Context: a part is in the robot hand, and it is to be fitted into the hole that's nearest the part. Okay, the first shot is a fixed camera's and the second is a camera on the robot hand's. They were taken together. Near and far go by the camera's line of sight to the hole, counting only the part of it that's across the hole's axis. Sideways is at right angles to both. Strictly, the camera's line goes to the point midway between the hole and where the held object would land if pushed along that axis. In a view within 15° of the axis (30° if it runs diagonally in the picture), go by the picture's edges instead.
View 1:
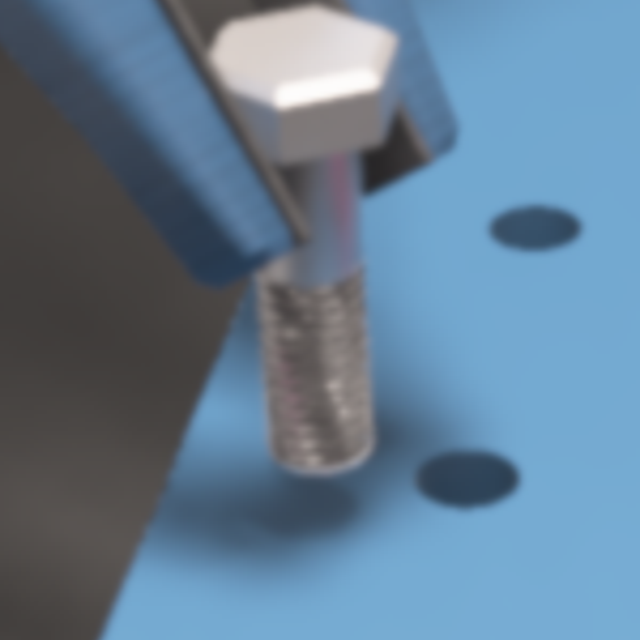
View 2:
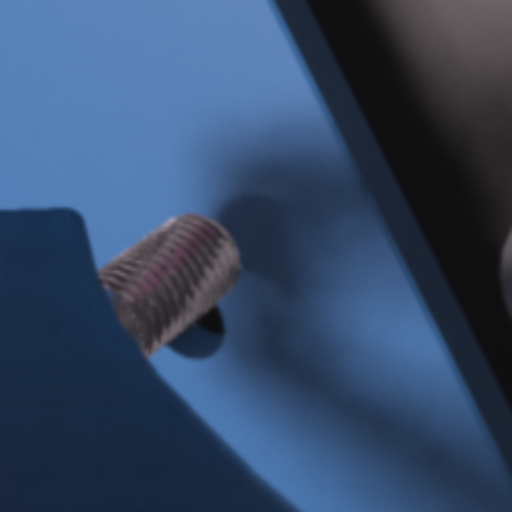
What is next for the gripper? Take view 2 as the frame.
Move the part 3.6 mm toward the bottom of the picture and 11.5 mm further from the camera. Then slide it straight in.
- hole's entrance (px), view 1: [467, 478]
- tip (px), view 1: [320, 447]
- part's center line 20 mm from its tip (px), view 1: [307, 212]
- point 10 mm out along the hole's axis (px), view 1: [464, 368]
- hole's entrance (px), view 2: [186, 319]
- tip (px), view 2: [201, 253]
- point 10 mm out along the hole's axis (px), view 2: [132, 364]
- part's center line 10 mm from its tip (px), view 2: [142, 298]
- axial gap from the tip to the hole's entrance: 6.6 mm
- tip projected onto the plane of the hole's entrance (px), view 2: [236, 226]
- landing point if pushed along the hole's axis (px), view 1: [324, 520]
